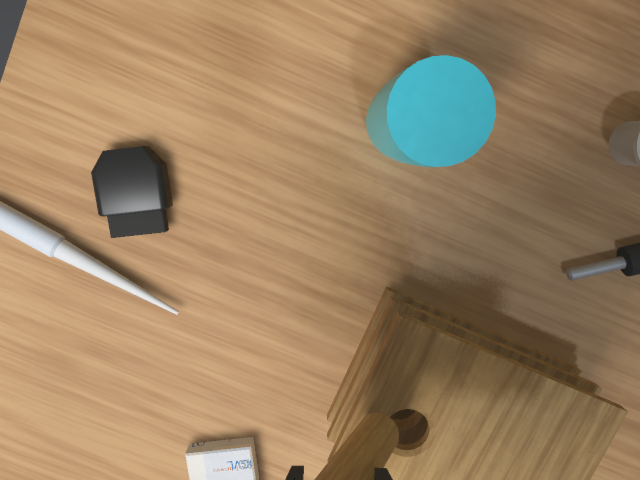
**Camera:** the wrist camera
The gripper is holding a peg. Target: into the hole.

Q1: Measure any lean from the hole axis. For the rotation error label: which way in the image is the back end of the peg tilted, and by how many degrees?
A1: Left, 18°
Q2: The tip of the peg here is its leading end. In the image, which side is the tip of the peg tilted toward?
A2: Right
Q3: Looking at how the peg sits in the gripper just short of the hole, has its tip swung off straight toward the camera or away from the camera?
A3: Its tip has swung 11° away from the camera.
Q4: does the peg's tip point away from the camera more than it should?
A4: yes
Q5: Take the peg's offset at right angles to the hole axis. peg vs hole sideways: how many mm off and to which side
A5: 7.9 mm, left
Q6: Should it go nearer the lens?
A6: No
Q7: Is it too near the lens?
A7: Yes
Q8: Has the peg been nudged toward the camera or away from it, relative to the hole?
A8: Toward it
